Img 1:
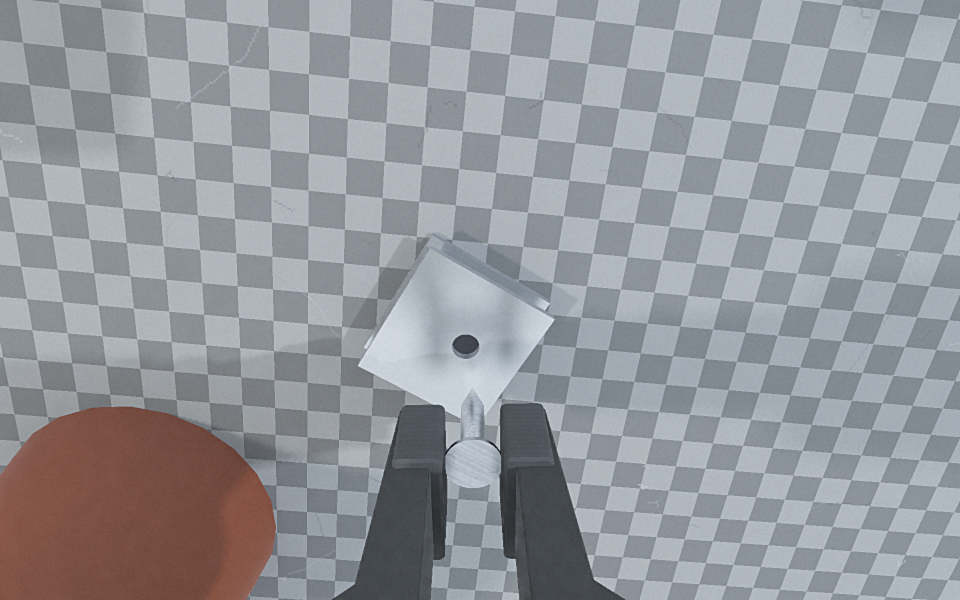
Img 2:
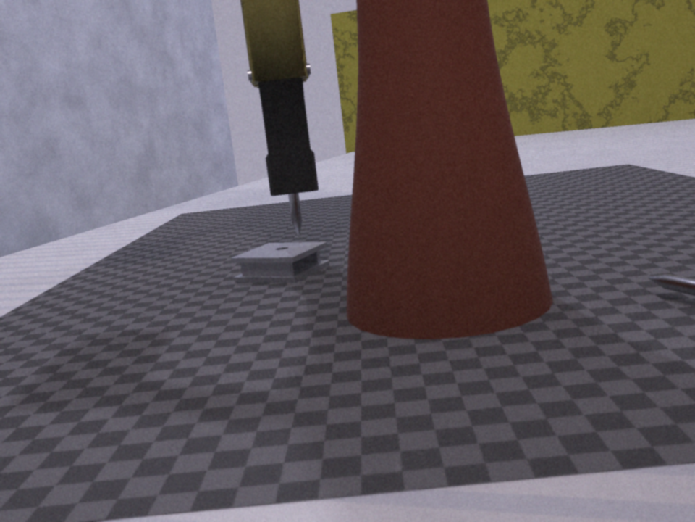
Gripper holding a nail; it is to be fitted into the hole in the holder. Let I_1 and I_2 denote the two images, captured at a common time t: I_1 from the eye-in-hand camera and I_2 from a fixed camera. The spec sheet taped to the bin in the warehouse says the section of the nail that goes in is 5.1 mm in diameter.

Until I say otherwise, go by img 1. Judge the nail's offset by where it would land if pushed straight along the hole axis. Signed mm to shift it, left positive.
1.5 mm
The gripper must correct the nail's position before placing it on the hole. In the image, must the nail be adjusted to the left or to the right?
To the left
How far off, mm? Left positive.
-1.5 mm
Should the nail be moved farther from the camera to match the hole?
No
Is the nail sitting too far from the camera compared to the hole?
Yes
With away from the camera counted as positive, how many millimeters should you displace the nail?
-8.9 mm
